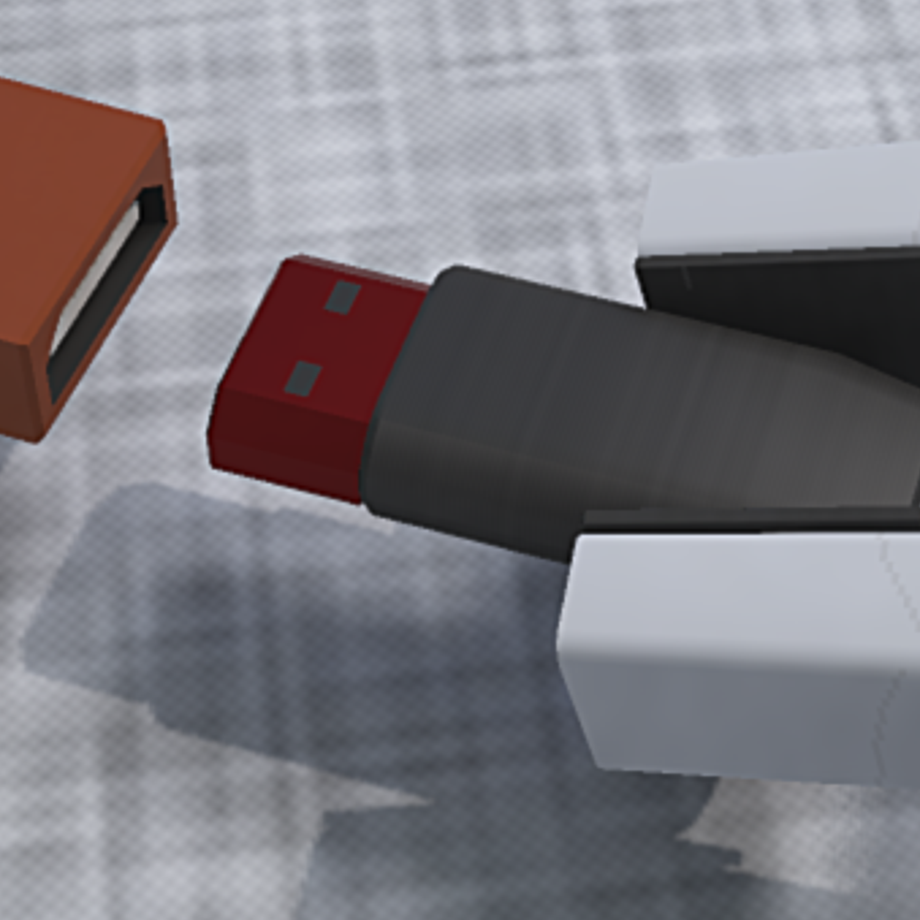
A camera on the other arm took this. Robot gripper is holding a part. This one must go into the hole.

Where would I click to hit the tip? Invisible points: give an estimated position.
(251, 346)
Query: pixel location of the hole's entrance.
(107, 281)
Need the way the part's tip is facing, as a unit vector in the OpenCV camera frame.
[-0.95, -0.22, 0.20]
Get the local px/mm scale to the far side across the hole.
6.7
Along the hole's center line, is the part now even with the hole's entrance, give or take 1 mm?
no
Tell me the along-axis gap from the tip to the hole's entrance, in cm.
0.86 cm
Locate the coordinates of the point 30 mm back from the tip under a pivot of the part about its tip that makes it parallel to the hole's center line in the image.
(773, 494)
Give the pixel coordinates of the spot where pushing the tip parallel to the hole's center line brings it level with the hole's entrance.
(110, 306)
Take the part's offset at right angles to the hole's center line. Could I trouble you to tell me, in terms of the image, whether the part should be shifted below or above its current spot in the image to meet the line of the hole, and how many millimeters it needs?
Above, 1.3 mm
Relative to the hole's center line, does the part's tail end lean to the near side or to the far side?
far side
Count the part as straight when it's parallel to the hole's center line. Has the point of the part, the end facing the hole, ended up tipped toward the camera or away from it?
Toward the camera
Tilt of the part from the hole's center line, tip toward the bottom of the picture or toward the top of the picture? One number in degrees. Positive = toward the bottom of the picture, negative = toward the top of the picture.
2
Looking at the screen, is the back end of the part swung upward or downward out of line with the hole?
upward
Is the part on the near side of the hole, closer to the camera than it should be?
No
